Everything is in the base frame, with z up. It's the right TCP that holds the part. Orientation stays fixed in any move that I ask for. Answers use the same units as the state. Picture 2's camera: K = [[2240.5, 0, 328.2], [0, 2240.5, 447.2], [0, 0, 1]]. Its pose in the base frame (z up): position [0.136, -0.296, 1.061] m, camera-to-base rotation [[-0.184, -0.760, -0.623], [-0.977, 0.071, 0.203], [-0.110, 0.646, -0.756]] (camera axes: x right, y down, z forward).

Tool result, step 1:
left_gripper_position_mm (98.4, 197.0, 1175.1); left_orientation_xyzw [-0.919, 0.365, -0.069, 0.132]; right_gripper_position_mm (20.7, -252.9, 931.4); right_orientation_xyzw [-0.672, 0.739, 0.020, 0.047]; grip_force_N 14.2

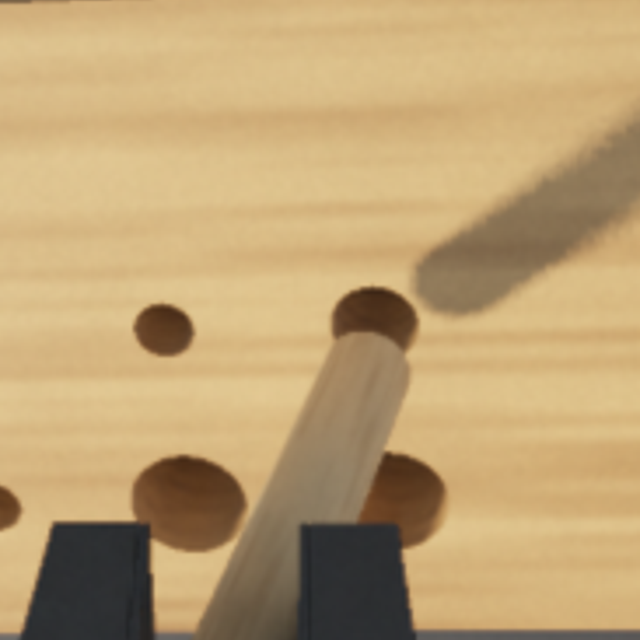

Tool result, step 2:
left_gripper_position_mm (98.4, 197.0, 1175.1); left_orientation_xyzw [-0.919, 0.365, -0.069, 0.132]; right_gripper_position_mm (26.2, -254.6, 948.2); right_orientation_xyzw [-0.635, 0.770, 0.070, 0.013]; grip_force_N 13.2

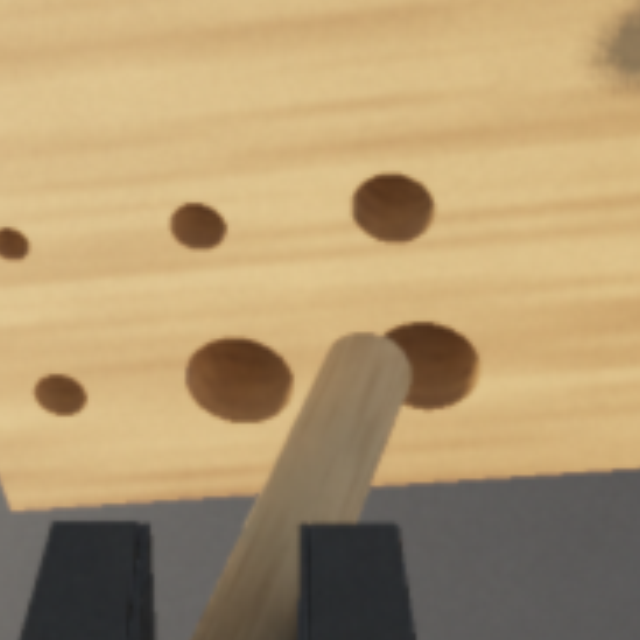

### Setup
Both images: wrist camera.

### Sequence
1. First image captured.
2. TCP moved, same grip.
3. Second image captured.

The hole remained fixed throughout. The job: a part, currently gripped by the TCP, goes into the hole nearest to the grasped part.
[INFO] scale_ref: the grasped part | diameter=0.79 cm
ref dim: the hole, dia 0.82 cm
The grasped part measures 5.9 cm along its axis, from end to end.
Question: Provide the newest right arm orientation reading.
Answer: [-0.635, 0.770, 0.070, 0.013]

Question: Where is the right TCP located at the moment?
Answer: (26.2, -254.6, 948.2)
